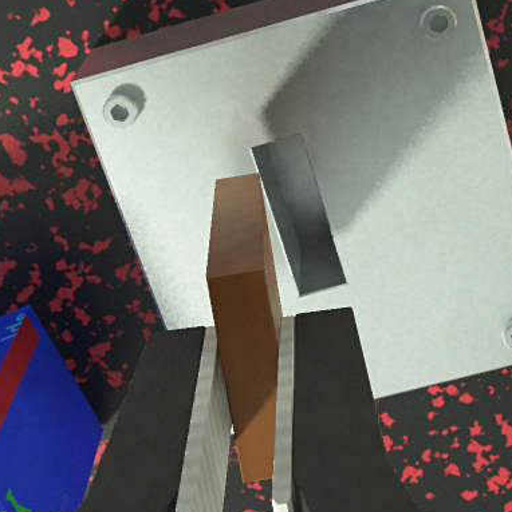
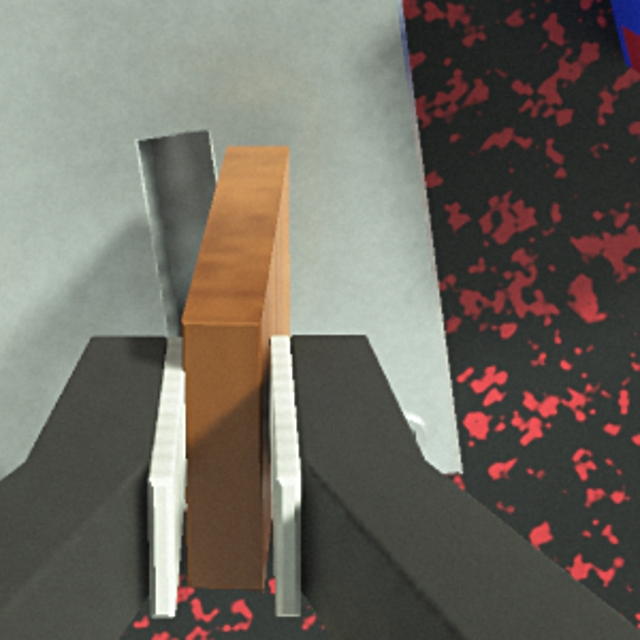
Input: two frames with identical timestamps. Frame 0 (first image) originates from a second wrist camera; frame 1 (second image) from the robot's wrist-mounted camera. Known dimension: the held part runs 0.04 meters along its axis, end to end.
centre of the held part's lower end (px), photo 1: [251, 255]
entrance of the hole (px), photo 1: [299, 217]
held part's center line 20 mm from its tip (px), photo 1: [252, 307]
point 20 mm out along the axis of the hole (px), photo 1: [299, 283]
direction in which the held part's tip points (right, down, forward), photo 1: [-0.05, -0.21, 0.98]
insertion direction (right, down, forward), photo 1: [0.00, -0.35, 0.94]
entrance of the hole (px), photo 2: [190, 251]
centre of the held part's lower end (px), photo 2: [259, 256]
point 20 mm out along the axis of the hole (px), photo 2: [184, 306]
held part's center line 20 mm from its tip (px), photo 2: [243, 344]
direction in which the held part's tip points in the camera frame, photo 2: [0.08, -0.33, 0.94]
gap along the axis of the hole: 7 mm
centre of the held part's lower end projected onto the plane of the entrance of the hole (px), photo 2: [258, 237]
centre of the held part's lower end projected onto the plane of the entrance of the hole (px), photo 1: [253, 232]
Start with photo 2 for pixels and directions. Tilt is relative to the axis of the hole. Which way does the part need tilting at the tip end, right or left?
Left
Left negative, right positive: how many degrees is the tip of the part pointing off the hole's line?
4.3°
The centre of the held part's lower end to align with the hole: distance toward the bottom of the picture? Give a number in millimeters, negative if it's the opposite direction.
1
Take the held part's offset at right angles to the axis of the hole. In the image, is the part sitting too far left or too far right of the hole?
Right
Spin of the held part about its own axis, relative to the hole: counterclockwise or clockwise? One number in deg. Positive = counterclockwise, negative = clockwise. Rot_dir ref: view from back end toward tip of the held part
-7.9
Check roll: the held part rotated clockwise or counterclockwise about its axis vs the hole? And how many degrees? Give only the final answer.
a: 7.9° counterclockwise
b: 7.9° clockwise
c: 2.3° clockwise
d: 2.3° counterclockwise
b
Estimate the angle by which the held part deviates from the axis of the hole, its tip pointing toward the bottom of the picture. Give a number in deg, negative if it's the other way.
-7.9
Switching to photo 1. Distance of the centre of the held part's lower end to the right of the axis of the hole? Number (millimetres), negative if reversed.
-6
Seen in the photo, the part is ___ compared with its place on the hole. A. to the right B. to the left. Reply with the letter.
B
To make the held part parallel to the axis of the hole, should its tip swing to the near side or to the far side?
near side
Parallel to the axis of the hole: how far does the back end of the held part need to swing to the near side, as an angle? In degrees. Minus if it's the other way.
-8.6
